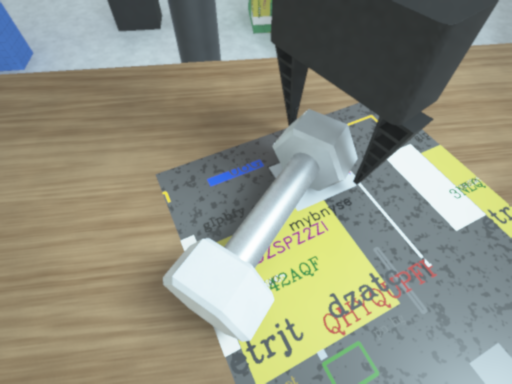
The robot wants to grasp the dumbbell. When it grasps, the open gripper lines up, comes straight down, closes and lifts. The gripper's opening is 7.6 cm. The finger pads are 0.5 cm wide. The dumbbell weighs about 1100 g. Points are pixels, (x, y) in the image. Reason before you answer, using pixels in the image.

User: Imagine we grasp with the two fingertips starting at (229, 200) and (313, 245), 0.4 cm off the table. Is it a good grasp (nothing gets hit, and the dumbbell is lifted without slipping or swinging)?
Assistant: Way in: clear.
The fingers overlap it by 3.6 cm from their tips.
Width at the pads: 2.3 cm
Once gripped, the pads press on it head-on.
Weight: about 1100 g
Center of mass: (273, 210), 0.3 cm horizontally from the middle of where it's gripped
The pads can hold that.
Answer: Yes.
